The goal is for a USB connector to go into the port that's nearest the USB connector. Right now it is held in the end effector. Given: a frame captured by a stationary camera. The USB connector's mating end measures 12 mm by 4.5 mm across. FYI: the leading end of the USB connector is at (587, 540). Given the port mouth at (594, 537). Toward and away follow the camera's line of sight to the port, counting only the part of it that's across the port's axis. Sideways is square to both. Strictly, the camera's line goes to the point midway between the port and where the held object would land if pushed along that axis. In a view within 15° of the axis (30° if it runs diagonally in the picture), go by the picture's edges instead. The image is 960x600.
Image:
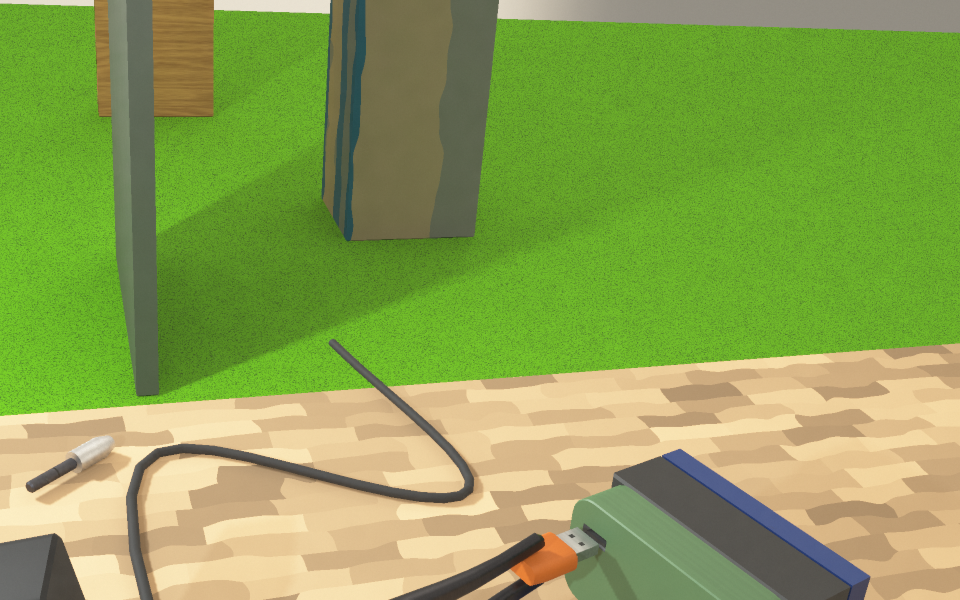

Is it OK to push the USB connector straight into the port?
Yes. It's lined up and straight, so guide it straight in.
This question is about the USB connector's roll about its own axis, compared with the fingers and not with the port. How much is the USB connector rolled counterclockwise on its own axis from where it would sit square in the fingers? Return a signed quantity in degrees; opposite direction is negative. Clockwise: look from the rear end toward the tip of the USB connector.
0
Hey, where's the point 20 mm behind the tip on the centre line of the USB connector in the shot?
(545, 557)
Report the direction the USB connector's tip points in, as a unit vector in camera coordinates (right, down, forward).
[0.80, -0.18, 0.58]
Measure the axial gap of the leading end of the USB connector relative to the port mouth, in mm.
3.3
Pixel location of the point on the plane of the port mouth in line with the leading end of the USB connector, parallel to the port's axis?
(594, 537)
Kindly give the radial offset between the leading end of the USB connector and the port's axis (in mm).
0.1
